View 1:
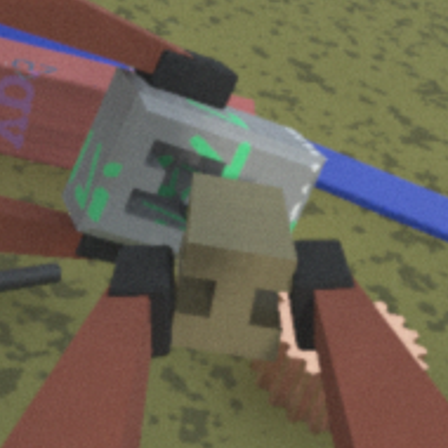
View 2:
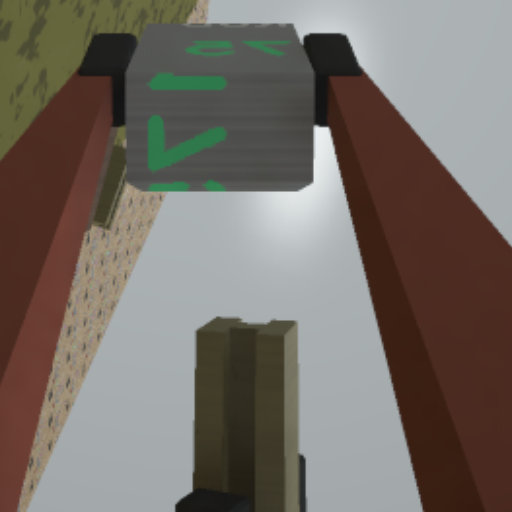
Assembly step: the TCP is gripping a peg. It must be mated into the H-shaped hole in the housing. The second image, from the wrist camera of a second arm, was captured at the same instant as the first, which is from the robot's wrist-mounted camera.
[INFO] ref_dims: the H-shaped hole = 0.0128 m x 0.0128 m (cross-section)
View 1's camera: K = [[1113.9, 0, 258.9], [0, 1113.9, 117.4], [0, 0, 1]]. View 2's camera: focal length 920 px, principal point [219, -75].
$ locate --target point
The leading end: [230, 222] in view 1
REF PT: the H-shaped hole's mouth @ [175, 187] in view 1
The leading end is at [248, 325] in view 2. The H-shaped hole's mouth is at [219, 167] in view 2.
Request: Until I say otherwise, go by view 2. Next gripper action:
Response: Tilt the peg's rear end 19° away from the camera, pivoting on its leading end. Turn it 13° clockwise, as seen from its rear end. Shift the peg 4 mm left. Then push it straight in.

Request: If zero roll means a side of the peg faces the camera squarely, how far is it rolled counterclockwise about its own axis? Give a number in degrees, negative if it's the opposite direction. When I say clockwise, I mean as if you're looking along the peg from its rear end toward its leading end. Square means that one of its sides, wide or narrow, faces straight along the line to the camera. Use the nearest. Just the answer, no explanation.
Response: 12

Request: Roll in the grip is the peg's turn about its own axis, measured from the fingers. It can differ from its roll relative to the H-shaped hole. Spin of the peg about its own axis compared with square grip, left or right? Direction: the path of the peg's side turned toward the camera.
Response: right
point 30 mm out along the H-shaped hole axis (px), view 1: [235, 272]
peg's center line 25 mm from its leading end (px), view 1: [232, 288]
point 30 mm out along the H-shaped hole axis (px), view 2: [219, 373]
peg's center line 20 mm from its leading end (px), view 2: [247, 484]
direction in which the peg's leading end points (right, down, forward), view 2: [0.01, -0.97, 0.25]
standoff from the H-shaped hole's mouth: 23 mm
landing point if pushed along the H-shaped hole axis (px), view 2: [249, 167]
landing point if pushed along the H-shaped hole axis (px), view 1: [184, 163]
